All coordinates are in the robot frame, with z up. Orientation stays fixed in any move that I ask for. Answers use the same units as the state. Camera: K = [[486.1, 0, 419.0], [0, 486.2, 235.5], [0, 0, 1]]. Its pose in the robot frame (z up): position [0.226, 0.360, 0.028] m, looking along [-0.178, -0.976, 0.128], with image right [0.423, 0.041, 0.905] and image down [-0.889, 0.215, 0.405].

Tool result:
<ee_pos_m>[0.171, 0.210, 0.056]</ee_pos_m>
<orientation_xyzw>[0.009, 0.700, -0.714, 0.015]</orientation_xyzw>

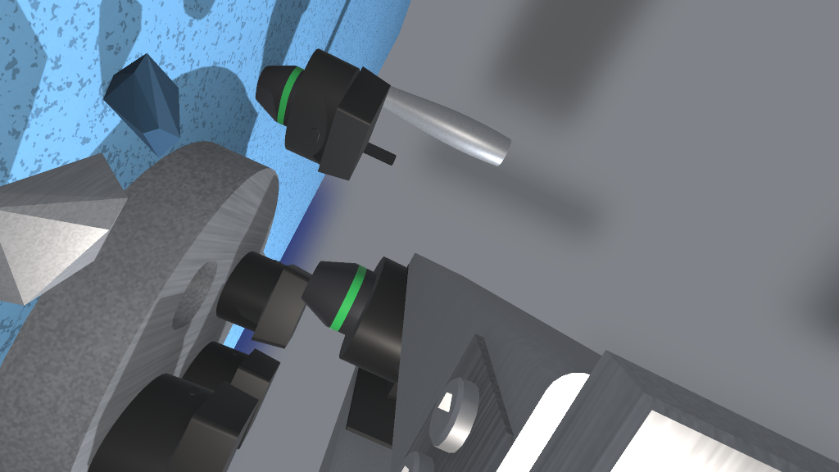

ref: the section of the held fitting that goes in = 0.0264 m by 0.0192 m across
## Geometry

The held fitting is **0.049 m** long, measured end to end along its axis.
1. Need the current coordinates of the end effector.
[0.171, 0.210, 0.056]
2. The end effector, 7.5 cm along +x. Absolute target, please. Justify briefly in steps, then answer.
Now at [0.171, 0.210, 0.056]
Move by [0.075, 0.000, 0.000]
x: 0.171 + 0.075 = 0.246
y: 0.210 + 0.000 = 0.210
z: 0.056 + 0.000 = 0.056
Answer: [0.246, 0.210, 0.056]
